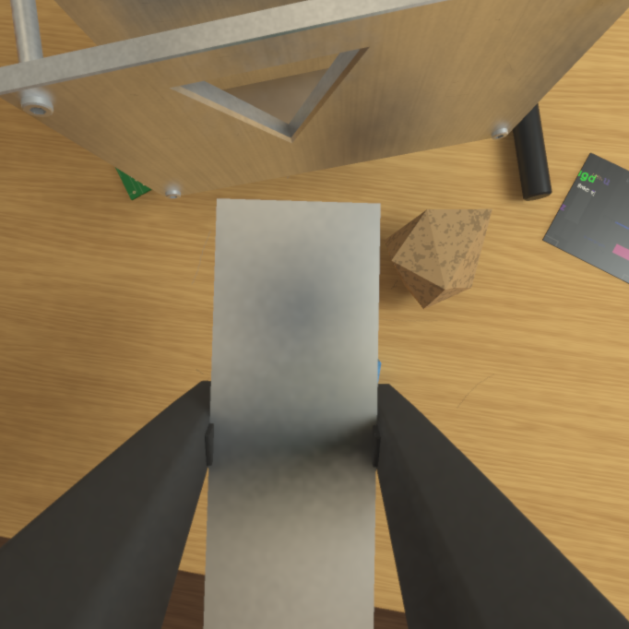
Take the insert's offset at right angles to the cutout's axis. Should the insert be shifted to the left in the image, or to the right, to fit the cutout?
It should be shifted to the left.

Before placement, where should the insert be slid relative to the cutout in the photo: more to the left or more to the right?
It should be slid more to the left.

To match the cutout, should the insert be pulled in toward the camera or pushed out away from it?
Pushed out

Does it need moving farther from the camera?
Yes.

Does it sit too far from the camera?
No.

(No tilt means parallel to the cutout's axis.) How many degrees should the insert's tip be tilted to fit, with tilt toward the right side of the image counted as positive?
-10°
